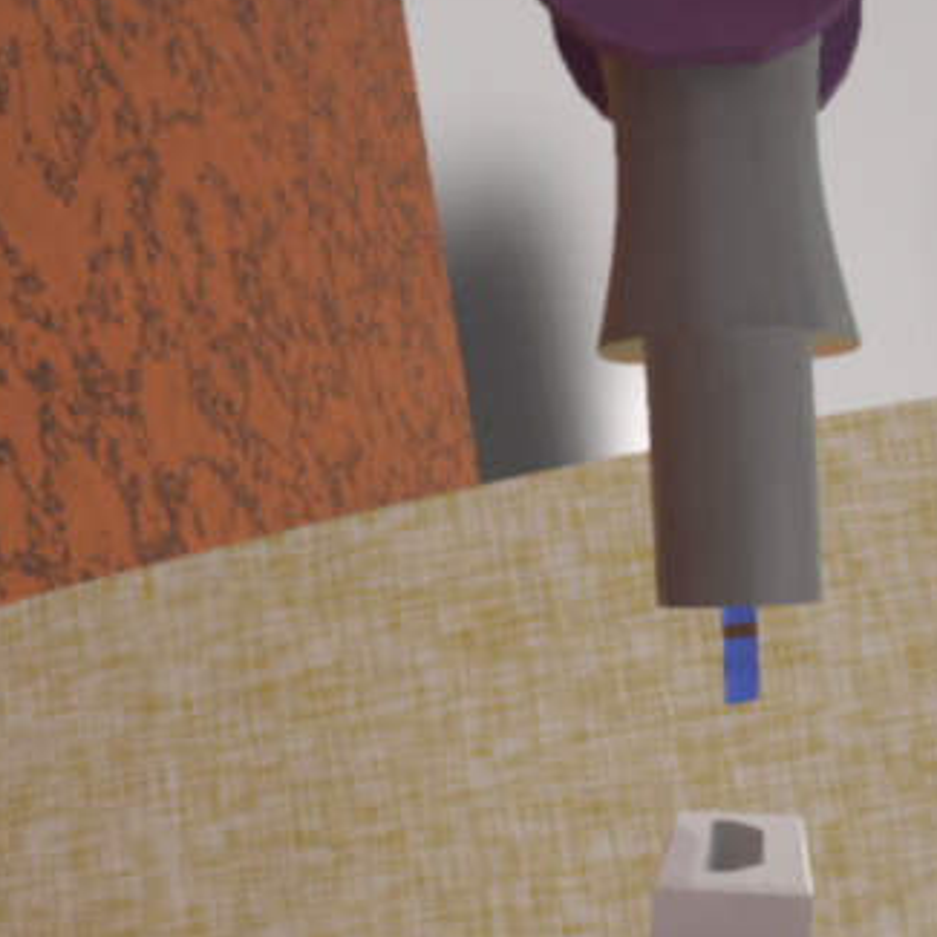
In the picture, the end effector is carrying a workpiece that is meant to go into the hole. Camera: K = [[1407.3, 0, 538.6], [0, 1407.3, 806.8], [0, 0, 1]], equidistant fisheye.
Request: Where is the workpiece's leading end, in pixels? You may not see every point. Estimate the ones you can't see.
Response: [743, 691]
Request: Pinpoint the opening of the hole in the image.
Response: [736, 844]
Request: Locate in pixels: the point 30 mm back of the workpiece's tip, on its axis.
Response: [721, 215]
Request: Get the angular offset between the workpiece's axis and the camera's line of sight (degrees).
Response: 83 degrees
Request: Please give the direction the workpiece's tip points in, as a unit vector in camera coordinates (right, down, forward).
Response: [0.05, 0.98, 0.19]
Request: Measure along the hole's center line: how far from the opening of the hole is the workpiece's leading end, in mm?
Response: 10 mm
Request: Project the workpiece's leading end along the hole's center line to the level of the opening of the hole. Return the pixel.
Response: [736, 853]
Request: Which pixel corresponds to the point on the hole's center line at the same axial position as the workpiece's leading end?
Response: [743, 687]
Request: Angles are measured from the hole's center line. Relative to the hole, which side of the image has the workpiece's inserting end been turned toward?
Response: Right
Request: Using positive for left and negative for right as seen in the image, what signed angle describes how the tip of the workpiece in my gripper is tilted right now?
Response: -4°
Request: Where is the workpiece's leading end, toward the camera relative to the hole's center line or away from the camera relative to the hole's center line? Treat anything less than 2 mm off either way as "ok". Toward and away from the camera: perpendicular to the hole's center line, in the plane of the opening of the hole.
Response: Toward
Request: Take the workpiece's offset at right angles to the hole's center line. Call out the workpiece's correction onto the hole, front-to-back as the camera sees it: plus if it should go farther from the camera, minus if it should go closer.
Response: +3 mm
